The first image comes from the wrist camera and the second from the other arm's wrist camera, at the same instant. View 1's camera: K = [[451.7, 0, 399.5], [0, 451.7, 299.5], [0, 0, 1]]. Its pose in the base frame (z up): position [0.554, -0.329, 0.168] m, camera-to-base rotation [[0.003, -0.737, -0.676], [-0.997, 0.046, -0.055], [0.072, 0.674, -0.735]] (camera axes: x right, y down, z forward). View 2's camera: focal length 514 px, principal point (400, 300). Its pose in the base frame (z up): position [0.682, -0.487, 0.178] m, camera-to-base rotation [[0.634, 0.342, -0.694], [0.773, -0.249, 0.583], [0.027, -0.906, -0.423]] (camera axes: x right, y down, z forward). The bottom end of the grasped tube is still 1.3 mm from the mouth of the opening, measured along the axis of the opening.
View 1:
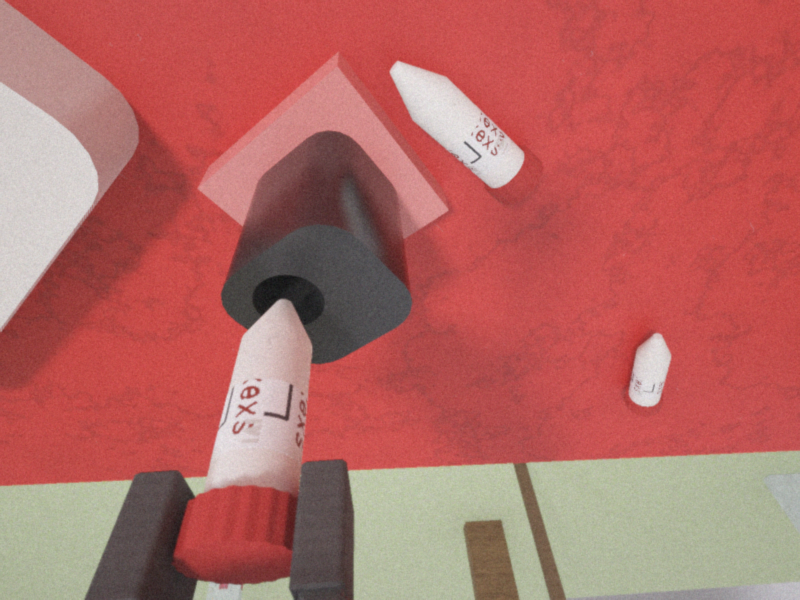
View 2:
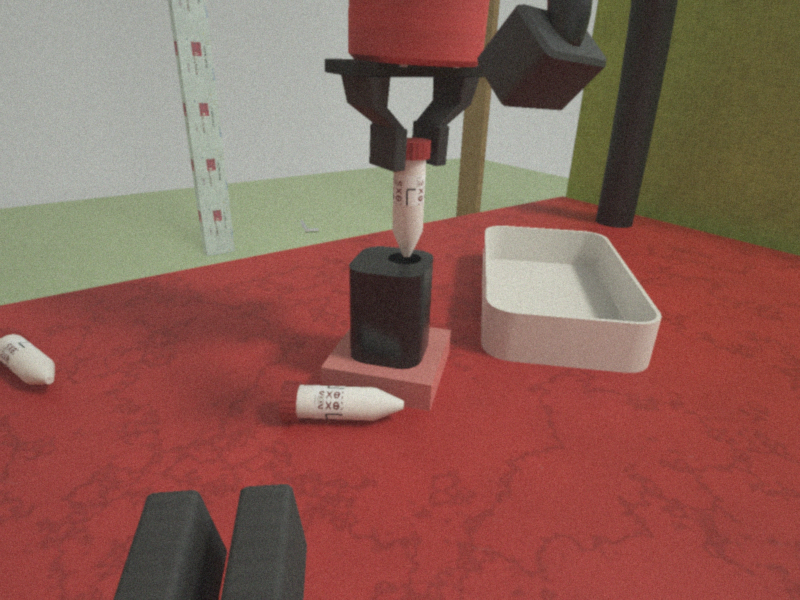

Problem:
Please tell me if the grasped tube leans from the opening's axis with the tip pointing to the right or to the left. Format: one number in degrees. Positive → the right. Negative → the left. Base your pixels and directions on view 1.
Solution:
0.0
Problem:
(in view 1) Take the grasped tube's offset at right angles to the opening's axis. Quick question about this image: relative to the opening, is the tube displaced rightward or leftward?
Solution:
It's displaced leftward.
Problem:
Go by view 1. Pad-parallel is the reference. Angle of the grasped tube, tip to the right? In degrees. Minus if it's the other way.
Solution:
0.0
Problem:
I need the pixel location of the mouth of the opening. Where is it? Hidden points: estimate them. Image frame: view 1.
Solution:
(288, 302)
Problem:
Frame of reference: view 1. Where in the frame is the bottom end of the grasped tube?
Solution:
(284, 305)
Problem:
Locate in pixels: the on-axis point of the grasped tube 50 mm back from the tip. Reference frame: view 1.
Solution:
(254, 481)
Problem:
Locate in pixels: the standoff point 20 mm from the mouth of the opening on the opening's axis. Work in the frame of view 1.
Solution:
(280, 357)
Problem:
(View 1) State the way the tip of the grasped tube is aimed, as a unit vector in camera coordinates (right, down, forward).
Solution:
[-0.07, -0.67, 0.74]
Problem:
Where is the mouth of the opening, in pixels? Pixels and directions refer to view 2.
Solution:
(404, 258)
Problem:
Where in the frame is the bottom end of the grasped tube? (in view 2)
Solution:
(406, 255)
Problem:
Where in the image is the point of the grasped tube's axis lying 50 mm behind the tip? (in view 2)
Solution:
(409, 168)
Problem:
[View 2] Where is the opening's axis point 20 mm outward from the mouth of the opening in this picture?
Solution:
(405, 224)
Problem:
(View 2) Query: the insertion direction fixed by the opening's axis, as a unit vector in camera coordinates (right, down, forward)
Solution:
[-0.03, 0.91, 0.42]
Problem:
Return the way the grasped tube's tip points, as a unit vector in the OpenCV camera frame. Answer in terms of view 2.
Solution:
[-0.03, 0.91, 0.42]
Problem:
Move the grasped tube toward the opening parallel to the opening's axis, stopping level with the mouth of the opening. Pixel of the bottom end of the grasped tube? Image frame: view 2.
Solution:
(406, 258)
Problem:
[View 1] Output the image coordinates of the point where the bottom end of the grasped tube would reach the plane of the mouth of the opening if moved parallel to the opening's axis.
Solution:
(284, 301)
